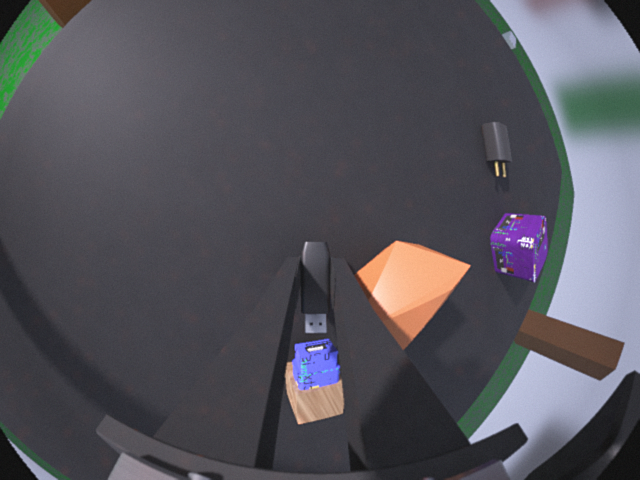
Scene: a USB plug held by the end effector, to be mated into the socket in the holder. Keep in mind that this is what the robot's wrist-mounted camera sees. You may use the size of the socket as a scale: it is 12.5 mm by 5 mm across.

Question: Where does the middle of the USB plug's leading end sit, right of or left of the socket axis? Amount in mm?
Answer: 0.0 mm

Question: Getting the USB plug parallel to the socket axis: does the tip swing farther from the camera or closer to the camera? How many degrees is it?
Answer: 10.7° farther

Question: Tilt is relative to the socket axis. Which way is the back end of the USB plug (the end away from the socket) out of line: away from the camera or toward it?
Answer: Away from the camera

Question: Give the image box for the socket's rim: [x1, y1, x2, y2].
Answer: [304, 344, 326, 351]

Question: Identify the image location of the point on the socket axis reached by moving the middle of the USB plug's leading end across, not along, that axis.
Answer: [316, 331]

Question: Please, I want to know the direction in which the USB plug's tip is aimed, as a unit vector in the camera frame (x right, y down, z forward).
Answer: [0.01, 1.00, -0.07]

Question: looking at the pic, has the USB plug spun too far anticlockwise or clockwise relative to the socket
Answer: clockwise

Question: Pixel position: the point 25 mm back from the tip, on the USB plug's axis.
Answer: [315, 290]

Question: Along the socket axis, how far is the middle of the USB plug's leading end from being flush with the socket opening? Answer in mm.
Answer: 12.2 mm

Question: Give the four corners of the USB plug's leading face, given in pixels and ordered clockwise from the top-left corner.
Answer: [305, 330], [326, 330], [326, 332], [305, 333]

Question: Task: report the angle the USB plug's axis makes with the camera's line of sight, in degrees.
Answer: 70.3

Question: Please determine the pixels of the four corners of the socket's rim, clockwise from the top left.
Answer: [304, 347], [324, 344], [326, 348], [307, 351]

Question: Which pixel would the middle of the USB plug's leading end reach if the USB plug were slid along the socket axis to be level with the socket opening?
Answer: [315, 348]

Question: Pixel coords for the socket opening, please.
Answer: [315, 348]

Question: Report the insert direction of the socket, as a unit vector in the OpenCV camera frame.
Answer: [-0.01, 0.99, 0.11]

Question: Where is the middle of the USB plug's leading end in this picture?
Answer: [315, 331]

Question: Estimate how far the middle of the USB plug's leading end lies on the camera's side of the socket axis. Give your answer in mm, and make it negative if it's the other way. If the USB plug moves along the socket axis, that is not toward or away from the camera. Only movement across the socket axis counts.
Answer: +0.7
